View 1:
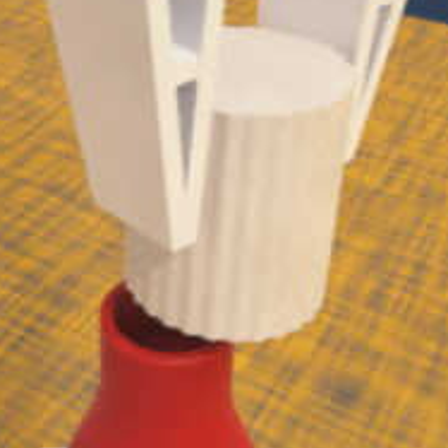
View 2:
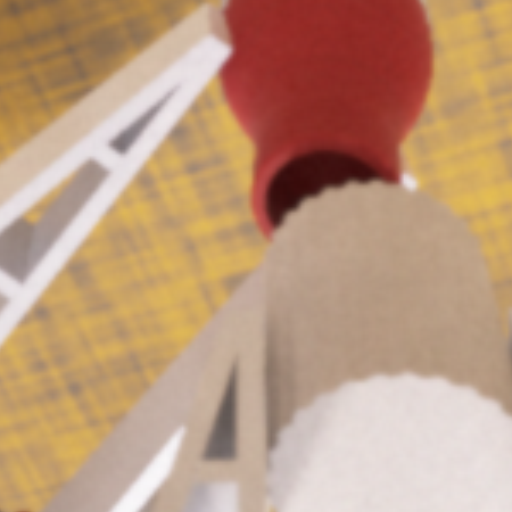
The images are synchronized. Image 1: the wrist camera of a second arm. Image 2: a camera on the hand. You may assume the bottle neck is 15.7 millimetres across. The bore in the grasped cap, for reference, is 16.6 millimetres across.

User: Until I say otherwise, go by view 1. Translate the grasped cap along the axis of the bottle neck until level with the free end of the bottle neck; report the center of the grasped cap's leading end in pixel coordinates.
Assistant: (219, 316)
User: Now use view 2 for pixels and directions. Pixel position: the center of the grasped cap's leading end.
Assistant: (372, 275)
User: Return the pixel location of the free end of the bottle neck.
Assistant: (327, 204)
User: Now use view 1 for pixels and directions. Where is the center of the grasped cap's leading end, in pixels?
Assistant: (221, 276)
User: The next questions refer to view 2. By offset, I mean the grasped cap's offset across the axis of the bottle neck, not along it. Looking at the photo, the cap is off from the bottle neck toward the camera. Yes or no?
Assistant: No
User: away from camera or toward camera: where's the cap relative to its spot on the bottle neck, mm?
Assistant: away from camera, 4.3 mm
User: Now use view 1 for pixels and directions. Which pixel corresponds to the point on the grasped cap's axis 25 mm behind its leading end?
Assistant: (239, 74)
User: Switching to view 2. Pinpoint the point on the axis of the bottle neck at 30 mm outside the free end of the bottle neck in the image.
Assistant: (332, 428)
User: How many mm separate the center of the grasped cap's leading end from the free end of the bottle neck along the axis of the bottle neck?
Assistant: 5.7 mm
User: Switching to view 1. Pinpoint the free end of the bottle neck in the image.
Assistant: (166, 313)
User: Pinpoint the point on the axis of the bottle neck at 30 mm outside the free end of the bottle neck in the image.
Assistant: (172, 84)
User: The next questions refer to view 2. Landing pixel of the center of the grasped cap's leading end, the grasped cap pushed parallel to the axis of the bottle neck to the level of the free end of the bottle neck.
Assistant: (370, 239)
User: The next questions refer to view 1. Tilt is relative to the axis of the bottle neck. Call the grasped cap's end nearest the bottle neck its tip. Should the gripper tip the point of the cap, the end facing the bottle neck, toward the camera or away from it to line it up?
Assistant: Away from it
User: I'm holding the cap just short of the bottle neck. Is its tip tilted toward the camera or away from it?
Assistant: Toward the camera.
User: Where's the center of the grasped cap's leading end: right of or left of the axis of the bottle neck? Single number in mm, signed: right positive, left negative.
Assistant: 6.0
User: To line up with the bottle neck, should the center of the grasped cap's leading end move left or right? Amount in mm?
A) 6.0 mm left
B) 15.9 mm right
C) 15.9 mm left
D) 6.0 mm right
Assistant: A
